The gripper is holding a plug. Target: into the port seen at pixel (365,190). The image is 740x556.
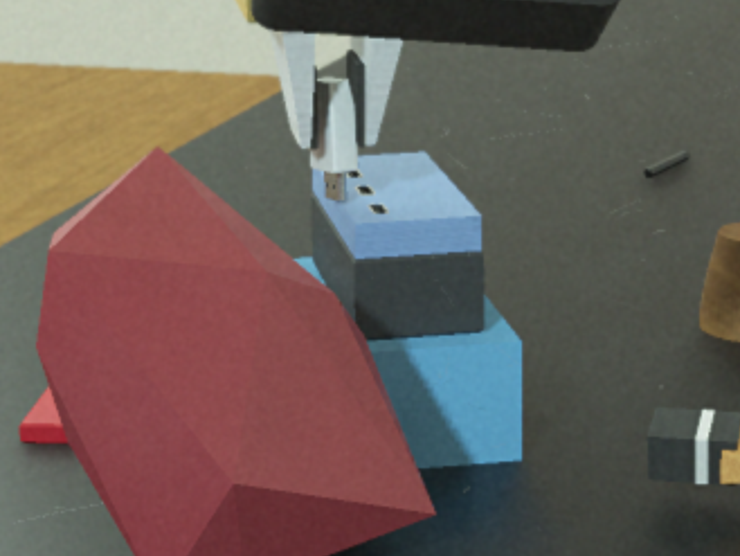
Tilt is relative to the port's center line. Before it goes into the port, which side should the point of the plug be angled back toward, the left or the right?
It should be angled back toward the left.
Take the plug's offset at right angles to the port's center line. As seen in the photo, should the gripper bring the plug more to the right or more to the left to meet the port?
It should bring it more to the right.
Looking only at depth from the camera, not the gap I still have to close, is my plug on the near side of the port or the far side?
It's on the near side.
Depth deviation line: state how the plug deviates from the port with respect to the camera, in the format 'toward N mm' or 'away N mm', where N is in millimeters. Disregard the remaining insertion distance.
toward 9.7 mm
